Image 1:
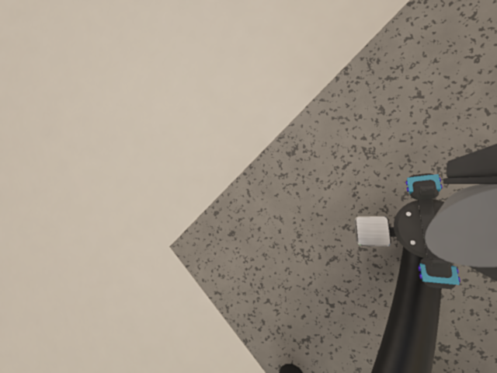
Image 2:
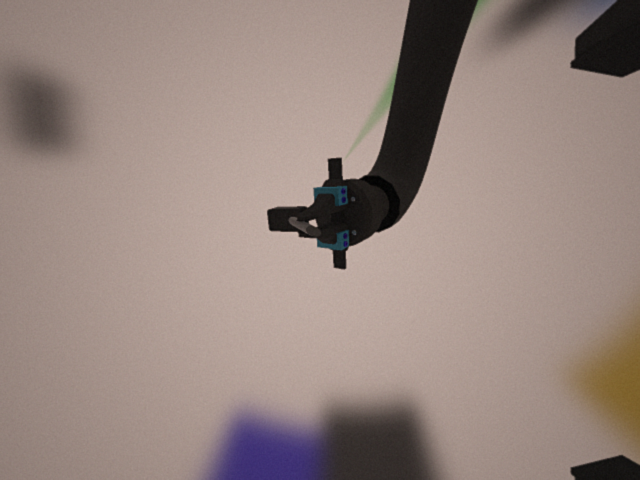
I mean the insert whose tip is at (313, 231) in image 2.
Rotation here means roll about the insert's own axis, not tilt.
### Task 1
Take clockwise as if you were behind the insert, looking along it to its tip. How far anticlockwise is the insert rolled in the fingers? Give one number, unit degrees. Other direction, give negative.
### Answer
30
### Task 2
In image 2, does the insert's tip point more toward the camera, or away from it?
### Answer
Toward
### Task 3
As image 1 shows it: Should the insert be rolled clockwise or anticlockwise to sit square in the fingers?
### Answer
Clockwise
